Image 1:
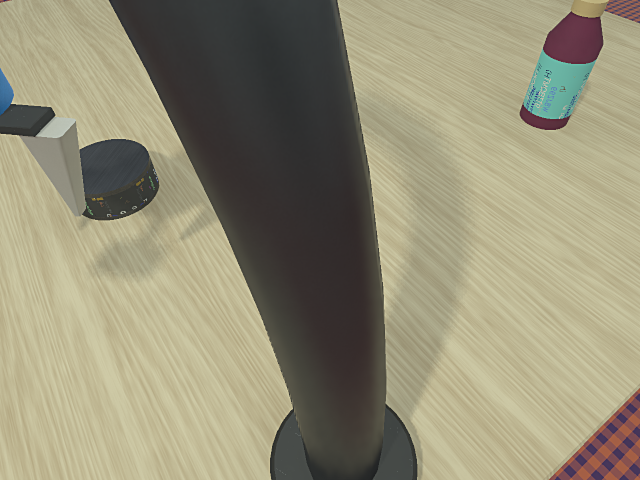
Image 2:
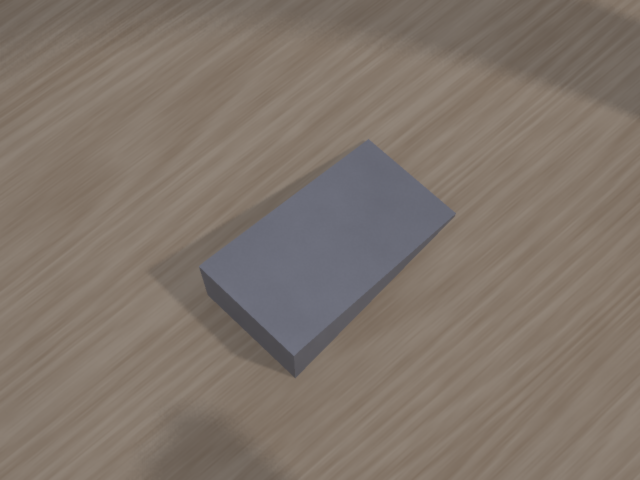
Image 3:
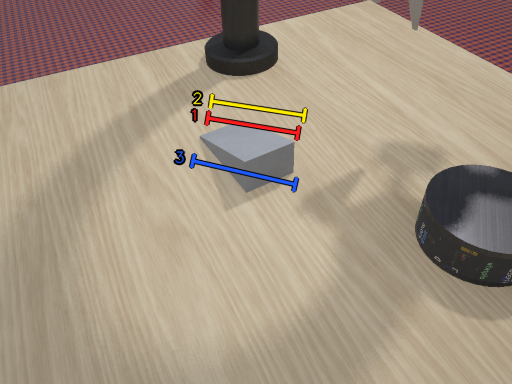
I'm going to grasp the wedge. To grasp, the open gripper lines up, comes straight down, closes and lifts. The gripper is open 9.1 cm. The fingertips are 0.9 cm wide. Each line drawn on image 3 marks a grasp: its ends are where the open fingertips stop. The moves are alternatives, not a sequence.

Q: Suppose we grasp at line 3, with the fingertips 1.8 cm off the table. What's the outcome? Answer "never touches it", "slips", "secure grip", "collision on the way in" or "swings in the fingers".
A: slips

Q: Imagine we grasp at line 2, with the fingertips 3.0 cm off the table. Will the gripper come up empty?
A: Yes
